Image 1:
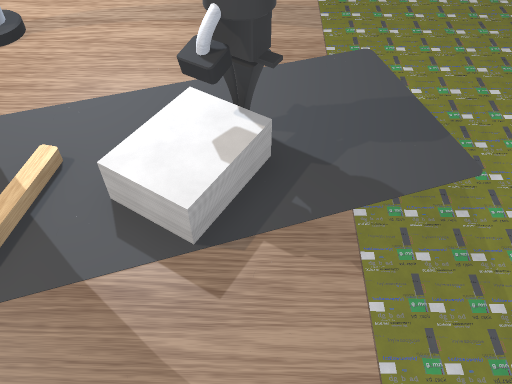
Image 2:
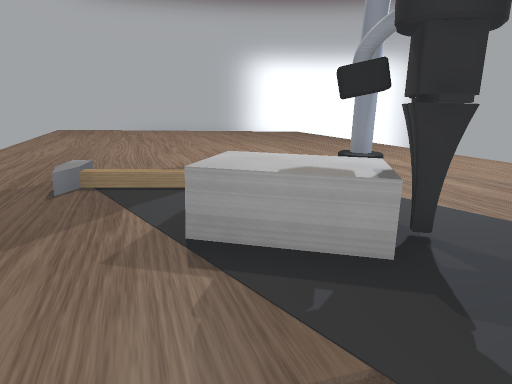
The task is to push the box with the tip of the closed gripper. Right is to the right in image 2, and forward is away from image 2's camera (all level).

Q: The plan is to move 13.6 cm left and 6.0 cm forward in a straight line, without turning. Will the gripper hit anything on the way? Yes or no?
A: Yes
